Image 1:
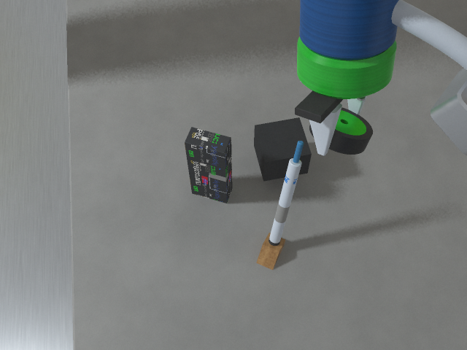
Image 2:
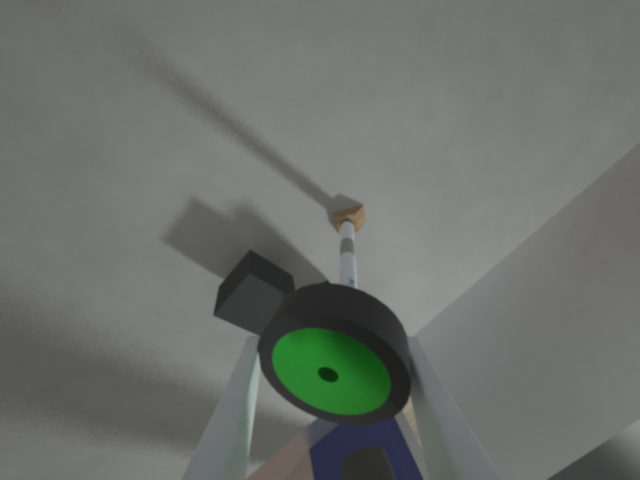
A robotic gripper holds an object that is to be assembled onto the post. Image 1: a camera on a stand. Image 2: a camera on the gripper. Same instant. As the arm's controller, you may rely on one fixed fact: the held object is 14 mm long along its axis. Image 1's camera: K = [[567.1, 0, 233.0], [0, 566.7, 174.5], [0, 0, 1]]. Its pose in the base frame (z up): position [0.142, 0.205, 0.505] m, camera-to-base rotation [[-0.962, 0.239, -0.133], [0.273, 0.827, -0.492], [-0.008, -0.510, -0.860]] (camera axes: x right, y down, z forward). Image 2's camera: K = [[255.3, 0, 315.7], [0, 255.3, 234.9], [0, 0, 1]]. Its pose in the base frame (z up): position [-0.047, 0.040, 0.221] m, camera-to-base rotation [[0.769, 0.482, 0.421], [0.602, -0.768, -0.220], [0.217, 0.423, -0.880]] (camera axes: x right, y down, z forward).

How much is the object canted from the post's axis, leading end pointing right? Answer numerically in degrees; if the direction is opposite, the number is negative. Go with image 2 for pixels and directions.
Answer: +10

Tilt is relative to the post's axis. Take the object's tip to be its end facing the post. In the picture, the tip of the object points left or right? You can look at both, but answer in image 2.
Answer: right

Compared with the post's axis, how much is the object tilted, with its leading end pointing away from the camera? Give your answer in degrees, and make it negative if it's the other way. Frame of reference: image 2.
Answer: +4

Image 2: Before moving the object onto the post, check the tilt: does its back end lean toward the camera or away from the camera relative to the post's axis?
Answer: Toward

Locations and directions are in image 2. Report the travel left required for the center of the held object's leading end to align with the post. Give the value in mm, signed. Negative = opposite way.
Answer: -4

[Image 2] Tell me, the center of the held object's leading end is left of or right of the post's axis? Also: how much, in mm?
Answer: 4 mm left

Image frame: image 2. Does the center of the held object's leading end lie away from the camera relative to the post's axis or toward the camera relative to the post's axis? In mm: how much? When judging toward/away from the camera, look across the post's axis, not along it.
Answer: 24 mm toward

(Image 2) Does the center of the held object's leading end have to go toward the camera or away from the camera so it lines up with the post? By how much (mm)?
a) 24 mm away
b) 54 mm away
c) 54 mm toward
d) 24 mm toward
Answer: a

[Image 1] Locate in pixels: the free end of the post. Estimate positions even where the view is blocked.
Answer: (301, 141)

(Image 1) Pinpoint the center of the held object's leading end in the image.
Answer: (337, 137)

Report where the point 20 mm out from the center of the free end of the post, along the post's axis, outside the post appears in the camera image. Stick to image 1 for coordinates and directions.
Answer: (306, 120)

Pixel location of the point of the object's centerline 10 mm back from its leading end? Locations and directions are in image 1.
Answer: (342, 126)

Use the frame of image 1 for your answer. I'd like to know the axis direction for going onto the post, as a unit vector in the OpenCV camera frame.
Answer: [-0.13, 0.73, 0.67]

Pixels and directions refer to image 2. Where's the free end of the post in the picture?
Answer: (348, 347)

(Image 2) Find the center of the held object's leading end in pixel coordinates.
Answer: (337, 337)

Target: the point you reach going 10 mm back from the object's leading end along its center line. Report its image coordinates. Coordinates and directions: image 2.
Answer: (330, 363)

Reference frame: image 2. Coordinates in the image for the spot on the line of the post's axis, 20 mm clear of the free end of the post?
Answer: (349, 396)

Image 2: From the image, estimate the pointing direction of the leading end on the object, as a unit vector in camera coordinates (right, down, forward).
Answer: [0.27, -0.42, 0.87]

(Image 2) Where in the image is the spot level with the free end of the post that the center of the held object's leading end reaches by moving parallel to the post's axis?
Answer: (338, 304)

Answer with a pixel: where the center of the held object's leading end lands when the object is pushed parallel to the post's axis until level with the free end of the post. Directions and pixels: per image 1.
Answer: (332, 152)

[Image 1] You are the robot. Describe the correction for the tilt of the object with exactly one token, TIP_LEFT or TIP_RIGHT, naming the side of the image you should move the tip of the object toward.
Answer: TIP_RIGHT

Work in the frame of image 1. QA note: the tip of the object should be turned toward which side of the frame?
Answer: Right
